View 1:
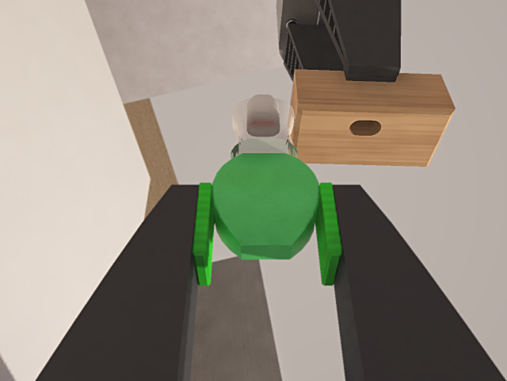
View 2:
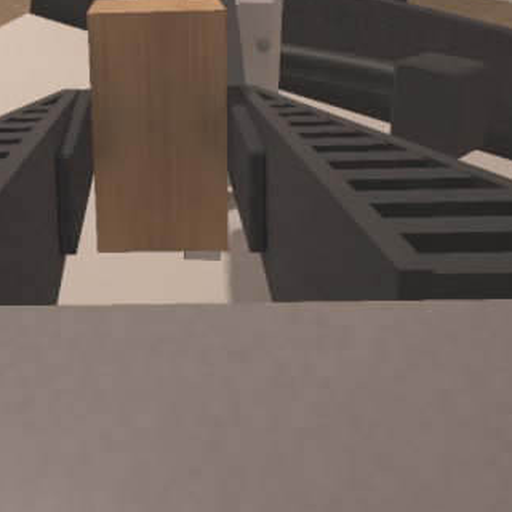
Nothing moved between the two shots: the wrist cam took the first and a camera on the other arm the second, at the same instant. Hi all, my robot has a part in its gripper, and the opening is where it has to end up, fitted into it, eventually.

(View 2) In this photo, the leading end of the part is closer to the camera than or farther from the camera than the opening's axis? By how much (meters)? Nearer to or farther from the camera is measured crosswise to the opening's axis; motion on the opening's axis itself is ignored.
farther, 0.0300 m

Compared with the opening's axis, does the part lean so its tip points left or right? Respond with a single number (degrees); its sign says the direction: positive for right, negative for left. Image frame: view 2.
0

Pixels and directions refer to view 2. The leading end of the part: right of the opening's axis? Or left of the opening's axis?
right

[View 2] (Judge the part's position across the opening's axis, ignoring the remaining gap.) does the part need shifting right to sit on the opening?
no

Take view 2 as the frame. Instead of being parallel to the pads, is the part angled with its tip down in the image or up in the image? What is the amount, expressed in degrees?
0°

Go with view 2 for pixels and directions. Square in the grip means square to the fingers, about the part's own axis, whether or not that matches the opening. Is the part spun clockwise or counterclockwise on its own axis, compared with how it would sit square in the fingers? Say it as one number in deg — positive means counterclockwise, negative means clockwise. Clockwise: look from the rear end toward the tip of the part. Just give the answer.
0

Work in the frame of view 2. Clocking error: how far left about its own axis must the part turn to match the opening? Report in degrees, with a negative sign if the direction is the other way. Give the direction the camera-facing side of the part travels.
3
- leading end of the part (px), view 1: (262, 100)
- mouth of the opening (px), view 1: (365, 128)
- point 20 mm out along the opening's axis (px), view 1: (378, 184)
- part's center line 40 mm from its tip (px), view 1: (266, 235)
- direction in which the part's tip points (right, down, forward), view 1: [0.00, -0.77, 0.64]
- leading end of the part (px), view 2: (239, 241)
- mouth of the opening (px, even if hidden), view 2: (182, 113)
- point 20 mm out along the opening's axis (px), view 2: (178, 83)
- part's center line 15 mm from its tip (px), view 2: (230, 206)
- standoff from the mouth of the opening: 0.0032 m
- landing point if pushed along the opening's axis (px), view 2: (241, 250)
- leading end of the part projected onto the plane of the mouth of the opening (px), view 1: (262, 91)

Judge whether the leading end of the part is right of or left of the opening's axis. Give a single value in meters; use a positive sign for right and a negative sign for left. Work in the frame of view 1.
-0.0249
